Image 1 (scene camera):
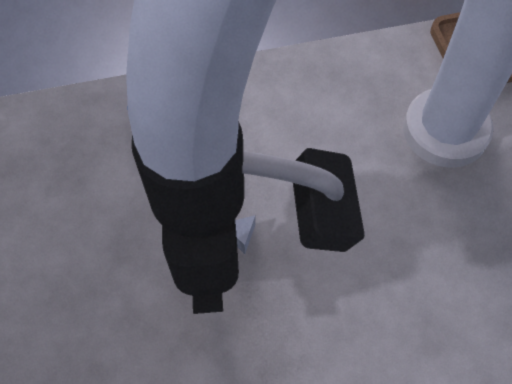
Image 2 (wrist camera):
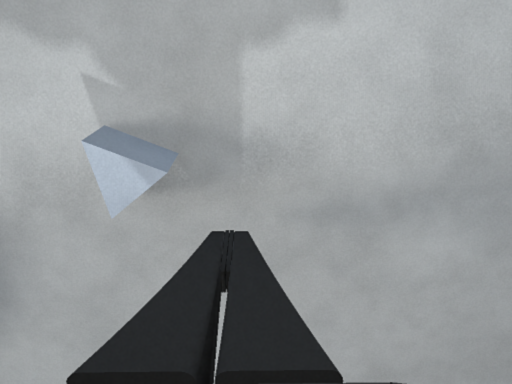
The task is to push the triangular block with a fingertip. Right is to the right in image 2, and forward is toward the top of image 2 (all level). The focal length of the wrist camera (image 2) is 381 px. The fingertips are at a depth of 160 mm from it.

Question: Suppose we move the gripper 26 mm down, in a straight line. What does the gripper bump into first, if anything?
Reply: The table

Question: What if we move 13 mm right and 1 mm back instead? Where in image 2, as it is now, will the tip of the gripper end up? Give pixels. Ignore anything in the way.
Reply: [262, 242]

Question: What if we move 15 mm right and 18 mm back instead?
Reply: [265, 274]

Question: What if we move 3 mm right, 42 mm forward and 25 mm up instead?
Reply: [230, 166]

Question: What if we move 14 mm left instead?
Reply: [196, 239]

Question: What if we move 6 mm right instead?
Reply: [243, 239]
